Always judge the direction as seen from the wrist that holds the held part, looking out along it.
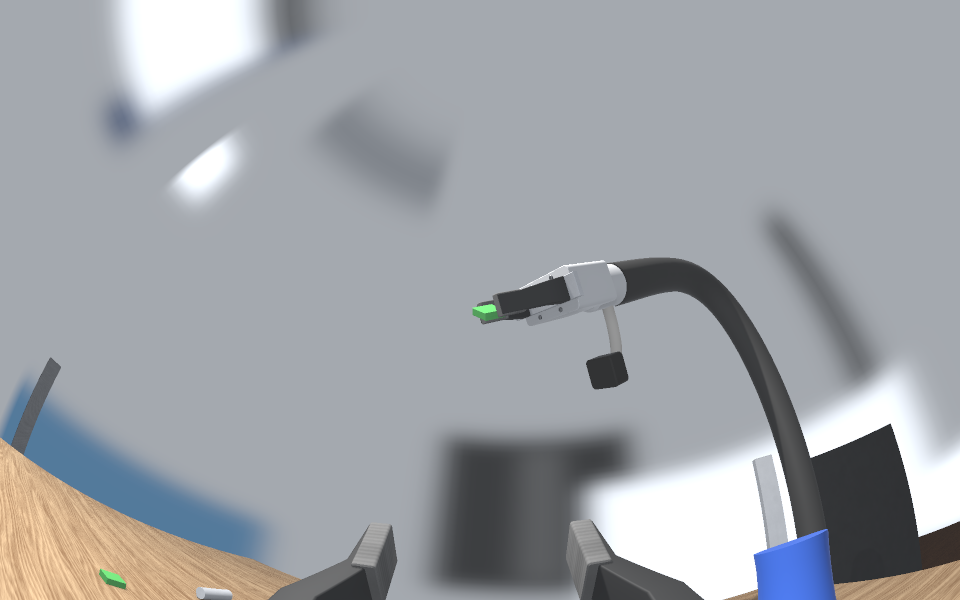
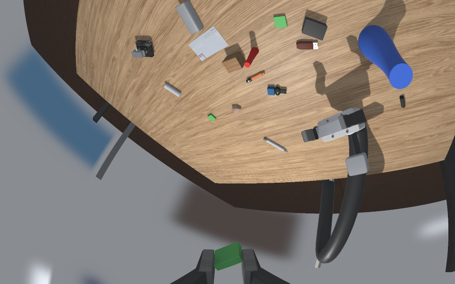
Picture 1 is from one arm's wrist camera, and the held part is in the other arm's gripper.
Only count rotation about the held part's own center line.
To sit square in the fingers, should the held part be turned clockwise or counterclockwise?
clockwise
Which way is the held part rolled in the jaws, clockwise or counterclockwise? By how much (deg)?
27° counterclockwise
